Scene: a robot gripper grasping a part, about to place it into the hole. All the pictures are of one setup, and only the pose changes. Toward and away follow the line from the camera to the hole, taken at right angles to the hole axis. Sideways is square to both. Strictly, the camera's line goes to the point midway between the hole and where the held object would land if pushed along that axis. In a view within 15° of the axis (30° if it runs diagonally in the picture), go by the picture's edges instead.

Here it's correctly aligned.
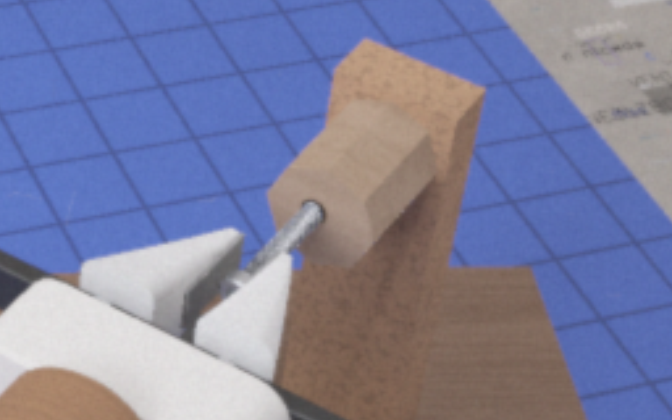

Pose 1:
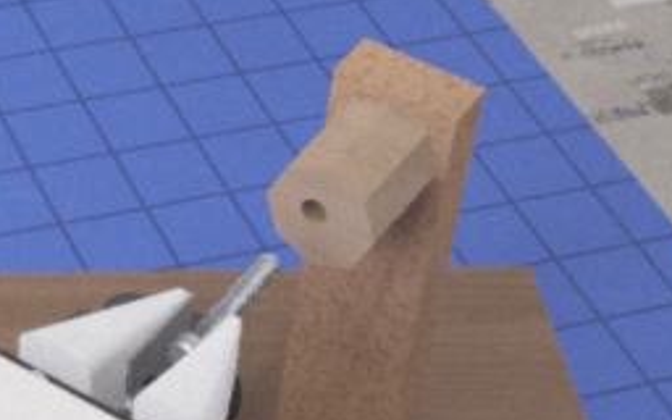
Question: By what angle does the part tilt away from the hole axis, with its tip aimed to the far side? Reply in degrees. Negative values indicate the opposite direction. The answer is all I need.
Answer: -4.6
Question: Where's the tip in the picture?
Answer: [270, 263]

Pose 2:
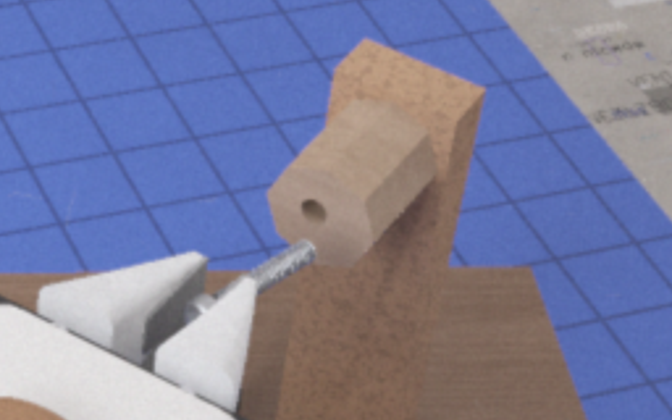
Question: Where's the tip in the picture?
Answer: [307, 250]

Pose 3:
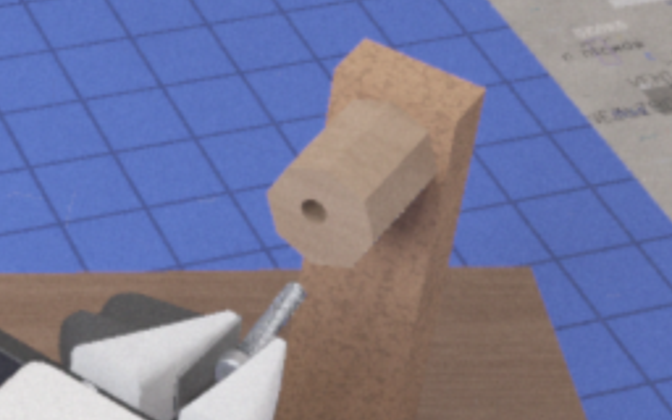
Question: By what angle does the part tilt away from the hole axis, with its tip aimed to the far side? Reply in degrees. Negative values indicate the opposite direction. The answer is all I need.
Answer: 5.2
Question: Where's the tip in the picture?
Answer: [295, 291]

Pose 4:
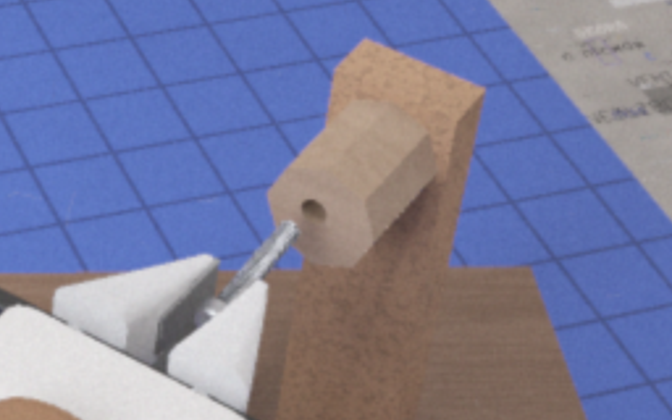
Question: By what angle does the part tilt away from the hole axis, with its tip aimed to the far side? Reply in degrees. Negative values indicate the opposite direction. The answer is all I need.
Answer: -3.8
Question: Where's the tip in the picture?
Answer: [290, 229]

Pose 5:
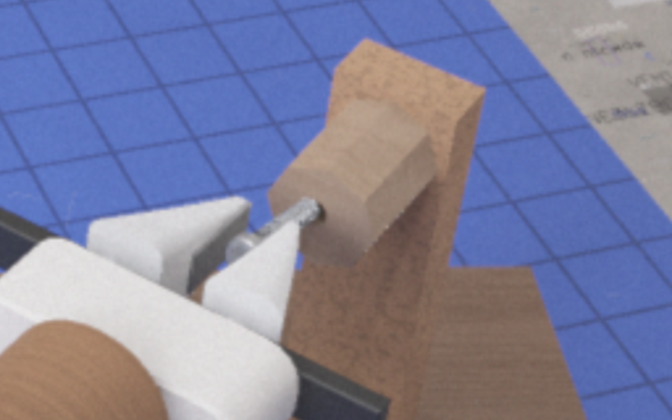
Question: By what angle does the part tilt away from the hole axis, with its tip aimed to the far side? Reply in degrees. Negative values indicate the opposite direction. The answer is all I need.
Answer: 15.1
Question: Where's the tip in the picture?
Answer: [309, 208]
